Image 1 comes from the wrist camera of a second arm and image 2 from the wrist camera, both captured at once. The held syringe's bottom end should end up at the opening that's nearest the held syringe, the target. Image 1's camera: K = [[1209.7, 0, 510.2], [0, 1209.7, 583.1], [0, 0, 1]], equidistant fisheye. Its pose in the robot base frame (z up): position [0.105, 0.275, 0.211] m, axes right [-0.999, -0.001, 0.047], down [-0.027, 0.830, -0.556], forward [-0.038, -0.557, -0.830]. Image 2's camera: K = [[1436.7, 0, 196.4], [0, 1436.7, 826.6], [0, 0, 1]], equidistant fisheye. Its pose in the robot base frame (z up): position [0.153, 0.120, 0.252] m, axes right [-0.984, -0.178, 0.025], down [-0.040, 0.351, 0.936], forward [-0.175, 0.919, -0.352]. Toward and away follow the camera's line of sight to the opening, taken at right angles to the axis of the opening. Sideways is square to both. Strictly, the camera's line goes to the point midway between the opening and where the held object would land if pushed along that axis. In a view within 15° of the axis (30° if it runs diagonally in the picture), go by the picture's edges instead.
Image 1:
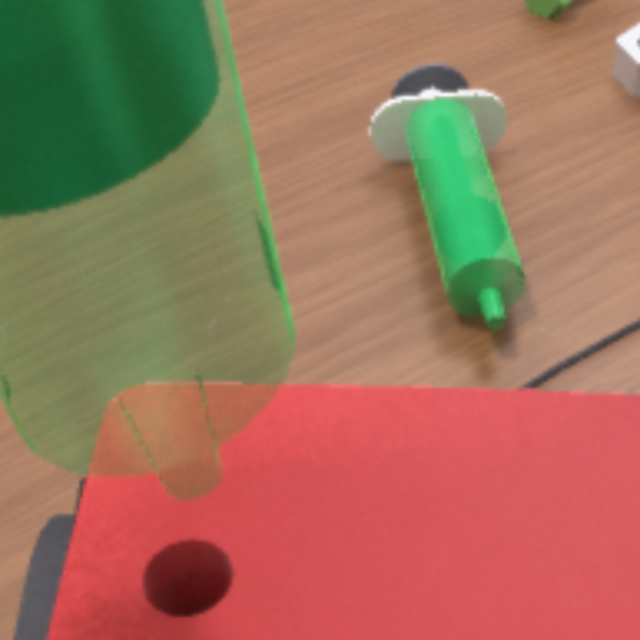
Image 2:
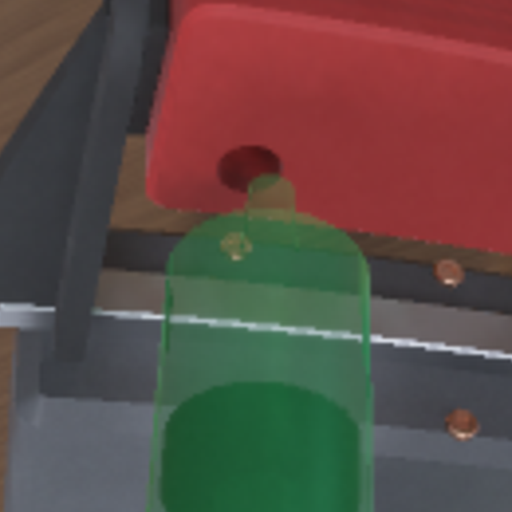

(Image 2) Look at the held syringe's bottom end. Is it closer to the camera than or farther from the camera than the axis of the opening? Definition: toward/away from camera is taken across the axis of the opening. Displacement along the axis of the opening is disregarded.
closer
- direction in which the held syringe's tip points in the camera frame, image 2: [0.05, -0.94, 0.35]

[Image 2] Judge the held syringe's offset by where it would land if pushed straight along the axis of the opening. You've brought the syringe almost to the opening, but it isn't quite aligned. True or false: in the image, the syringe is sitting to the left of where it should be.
False
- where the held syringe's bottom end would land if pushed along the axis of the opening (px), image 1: (207, 534)
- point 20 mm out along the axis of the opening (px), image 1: (135, 398)

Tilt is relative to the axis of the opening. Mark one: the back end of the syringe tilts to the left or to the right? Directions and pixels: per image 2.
left

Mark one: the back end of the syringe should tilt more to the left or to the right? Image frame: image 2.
right
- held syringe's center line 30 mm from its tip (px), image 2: (262, 420)
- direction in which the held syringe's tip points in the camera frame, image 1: [0.03, 0.54, 0.84]
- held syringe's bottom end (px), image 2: (271, 190)
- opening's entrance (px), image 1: (187, 577)
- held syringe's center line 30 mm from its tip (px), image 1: (73, 146)
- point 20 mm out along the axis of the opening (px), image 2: (259, 305)
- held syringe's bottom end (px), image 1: (192, 475)
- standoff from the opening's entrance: 7 mm
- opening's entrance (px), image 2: (249, 169)
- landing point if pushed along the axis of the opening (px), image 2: (267, 143)

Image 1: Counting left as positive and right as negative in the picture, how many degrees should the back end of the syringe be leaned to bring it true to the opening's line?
-5°

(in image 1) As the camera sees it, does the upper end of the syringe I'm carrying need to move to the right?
Yes
